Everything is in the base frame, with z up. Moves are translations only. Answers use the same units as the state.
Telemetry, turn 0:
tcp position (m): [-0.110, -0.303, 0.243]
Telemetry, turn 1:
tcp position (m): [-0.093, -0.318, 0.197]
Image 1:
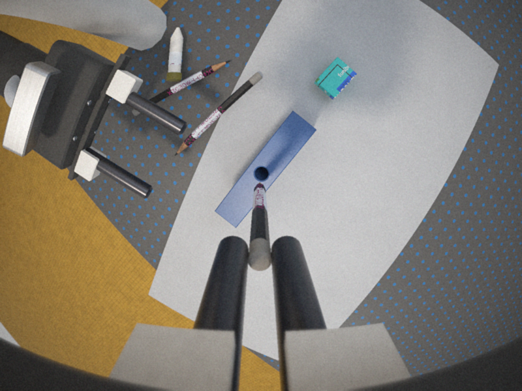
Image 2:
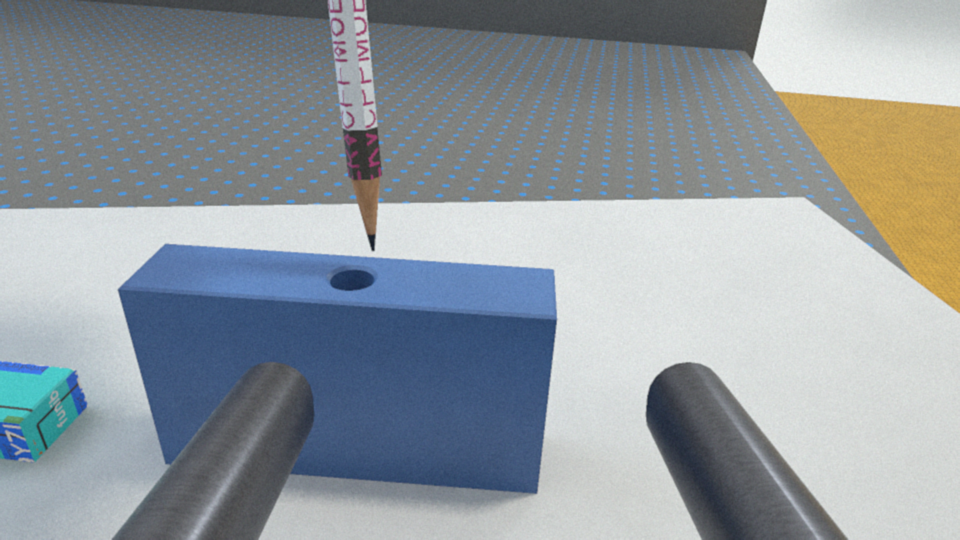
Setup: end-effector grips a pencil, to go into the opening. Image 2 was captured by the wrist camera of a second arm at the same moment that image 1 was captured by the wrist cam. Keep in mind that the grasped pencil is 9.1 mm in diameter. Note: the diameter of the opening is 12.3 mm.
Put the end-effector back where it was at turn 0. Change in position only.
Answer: [-0.017, 0.015, 0.046]
